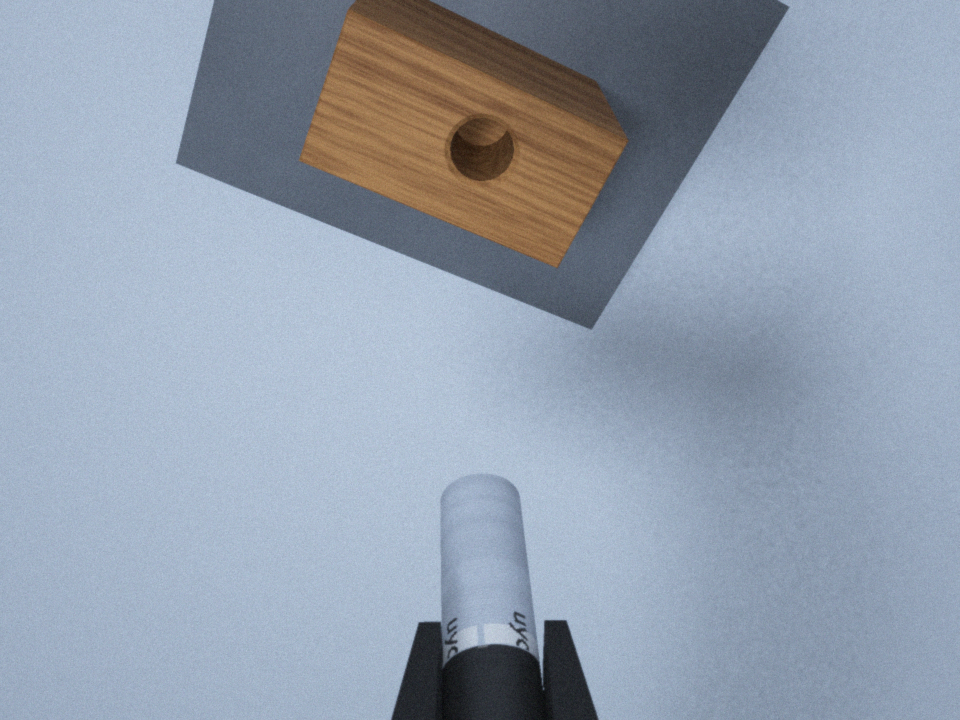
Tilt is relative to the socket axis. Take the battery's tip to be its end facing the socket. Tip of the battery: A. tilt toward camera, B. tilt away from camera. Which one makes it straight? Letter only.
B
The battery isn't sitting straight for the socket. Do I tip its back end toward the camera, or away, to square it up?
Toward
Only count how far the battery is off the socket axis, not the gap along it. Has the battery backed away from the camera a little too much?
Yes
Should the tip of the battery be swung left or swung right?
It should be swung right.
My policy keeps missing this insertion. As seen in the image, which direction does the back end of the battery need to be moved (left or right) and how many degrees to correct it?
Left, 3 degrees
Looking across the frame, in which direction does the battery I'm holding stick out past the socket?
To the left.
